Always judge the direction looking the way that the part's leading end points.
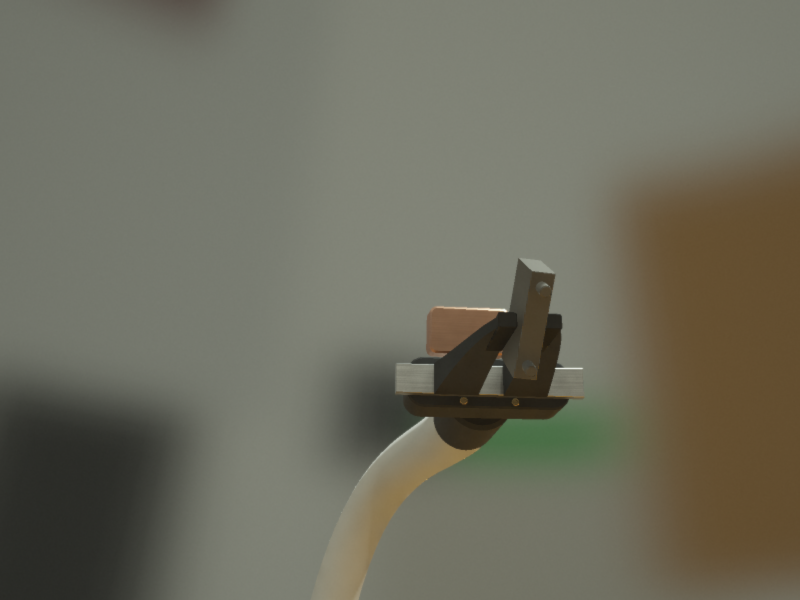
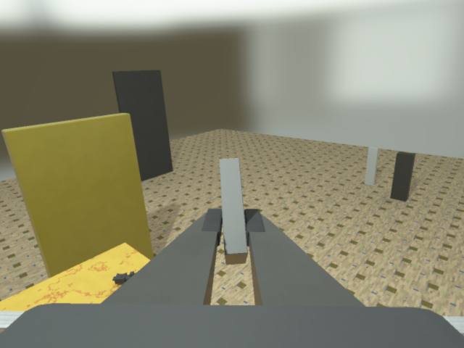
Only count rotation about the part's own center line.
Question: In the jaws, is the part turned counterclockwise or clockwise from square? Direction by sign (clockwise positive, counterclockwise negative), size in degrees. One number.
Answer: -5
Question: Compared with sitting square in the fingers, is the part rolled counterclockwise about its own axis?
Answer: Yes
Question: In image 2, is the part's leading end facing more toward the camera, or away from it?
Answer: Away
